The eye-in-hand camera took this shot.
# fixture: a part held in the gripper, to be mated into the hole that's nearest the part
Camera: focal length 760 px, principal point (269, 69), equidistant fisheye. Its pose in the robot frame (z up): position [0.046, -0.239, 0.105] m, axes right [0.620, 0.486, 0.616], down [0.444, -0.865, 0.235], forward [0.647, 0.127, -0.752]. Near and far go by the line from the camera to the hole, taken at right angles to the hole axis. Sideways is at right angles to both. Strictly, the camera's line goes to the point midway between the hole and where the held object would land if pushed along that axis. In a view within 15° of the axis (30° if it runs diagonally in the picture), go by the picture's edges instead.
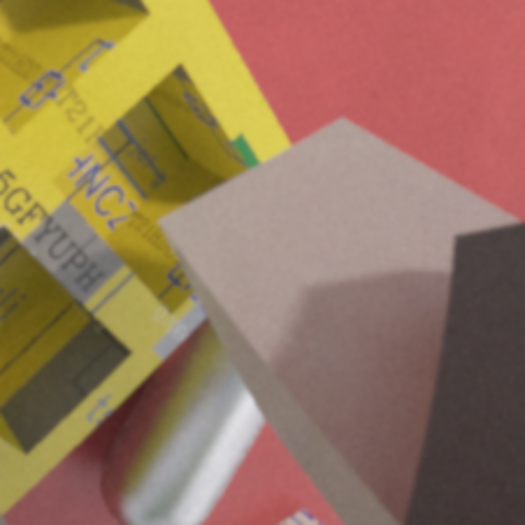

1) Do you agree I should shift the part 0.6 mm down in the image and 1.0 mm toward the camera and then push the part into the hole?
Not yet. That move goes the wrong way. Tilt the part's back end 8 degrees up in the image and 10 degrees away from the camera, pivoting on its tip. Twist it 11 degrees counterclockwise, as seen from its back end. Shift the part 0.6 mm down in the image and 1.0 mm away from the camera. Then push it straight in.
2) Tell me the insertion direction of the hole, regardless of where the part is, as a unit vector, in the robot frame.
[0.00, 0.00, -1.00]
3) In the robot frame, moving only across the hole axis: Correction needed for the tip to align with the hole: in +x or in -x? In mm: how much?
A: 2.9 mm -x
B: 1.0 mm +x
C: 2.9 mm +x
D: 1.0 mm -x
B
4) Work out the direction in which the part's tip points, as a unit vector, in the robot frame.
[0.19, 0.11, -0.98]
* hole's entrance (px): (175, 197)
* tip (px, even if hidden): (295, 273)
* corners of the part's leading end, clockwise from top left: (163, 219), (336, 122), (398, 312), (258, 401)
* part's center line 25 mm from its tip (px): (402, 378)
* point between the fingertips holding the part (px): (510, 398)
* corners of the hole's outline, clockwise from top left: (51, 180), (181, 61), (276, 209), (171, 315)
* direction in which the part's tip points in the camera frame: [-0.43, -0.24, 0.87]
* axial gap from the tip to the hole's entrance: 30.6 mm
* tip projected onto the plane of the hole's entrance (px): (173, 191)
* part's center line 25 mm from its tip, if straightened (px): (439, 364)
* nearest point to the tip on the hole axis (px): (297, 280)
